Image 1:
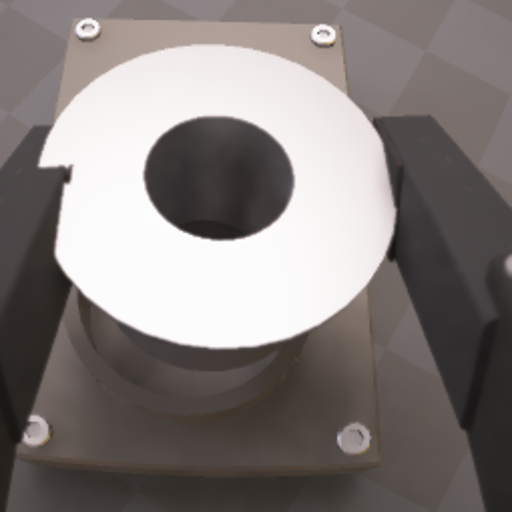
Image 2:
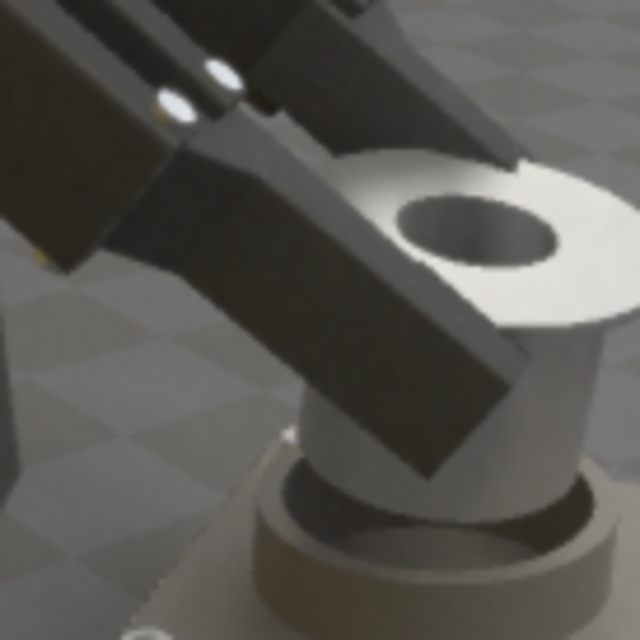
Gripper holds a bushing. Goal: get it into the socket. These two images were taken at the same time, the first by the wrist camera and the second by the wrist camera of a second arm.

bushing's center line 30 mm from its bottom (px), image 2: (477, 232)
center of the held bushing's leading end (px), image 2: (439, 443)
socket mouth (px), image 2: (439, 493)

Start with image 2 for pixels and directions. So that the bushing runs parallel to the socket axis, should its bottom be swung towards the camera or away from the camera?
towards
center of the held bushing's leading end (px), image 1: (207, 271)
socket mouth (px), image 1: (187, 289)

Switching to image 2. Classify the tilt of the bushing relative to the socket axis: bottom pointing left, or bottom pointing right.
left
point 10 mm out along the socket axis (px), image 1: (185, 270)
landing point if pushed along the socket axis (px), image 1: (207, 287)
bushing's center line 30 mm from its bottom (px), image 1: (219, 175)
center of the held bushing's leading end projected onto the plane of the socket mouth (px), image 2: (434, 506)
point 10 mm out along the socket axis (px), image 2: (445, 423)
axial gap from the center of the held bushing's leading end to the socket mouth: 9 mm

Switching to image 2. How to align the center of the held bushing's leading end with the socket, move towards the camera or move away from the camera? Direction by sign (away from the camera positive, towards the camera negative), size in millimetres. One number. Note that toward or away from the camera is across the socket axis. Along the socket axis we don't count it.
4

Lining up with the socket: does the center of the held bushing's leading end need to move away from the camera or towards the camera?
away
